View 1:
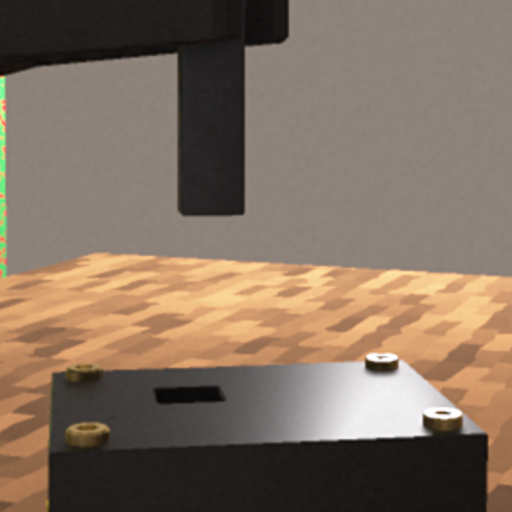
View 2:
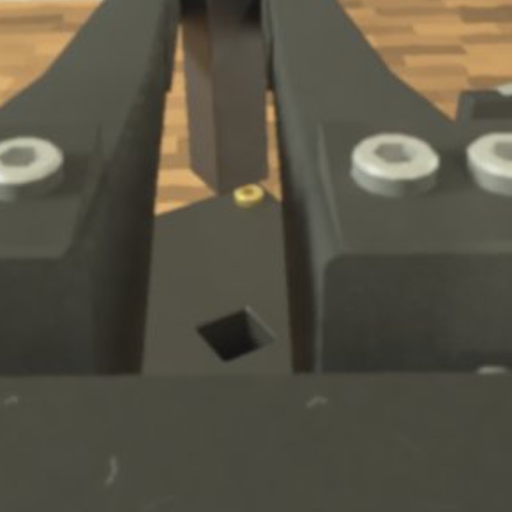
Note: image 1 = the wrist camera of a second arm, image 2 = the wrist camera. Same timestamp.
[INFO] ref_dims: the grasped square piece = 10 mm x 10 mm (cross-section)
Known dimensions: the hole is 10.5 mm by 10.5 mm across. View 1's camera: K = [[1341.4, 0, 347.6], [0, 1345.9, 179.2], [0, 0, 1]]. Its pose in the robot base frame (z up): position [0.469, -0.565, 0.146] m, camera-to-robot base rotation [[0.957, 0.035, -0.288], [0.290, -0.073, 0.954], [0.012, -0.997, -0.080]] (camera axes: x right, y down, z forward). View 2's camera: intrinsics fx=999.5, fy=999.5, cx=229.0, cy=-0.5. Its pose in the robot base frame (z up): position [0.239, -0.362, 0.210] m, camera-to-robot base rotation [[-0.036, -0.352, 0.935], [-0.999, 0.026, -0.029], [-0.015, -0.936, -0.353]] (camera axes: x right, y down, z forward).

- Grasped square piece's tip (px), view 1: x=210, y=213
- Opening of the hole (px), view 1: x=188, y=394
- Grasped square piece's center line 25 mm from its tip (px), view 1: x=210, y=57
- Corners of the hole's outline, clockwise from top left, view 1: x=154, y=388, x=217, y=386, x=224, y=401, x=158, y=403
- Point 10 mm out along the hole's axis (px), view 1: x=189, y=334
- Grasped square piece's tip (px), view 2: x=229, y=174
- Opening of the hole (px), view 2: x=235, y=332
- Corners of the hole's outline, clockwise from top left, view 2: x=194, y=326, x=245, y=306, x=277, y=339, x=225, y=361
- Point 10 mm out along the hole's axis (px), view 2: x=234, y=285
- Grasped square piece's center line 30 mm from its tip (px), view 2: x=221, y=9
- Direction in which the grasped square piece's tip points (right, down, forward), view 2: [0.04, 0.93, 0.37]
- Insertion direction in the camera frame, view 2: [0.01, 0.94, 0.35]
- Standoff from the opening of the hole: 29.7 mm
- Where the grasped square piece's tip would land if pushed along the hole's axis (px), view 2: x=231, y=320
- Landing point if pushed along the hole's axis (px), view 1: x=209, y=395
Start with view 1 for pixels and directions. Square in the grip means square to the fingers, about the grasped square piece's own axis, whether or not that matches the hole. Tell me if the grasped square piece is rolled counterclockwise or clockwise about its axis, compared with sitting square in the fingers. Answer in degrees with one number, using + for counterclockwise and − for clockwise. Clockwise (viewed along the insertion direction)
+29.9
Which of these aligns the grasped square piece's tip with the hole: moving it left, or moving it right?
Left
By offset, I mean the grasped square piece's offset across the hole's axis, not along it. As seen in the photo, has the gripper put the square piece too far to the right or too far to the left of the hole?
It has put it too far to the right.
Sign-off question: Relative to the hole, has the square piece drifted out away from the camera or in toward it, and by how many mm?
In toward the camera, 0.8 mm
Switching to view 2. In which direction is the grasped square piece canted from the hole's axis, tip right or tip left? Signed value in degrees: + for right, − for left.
+1.7
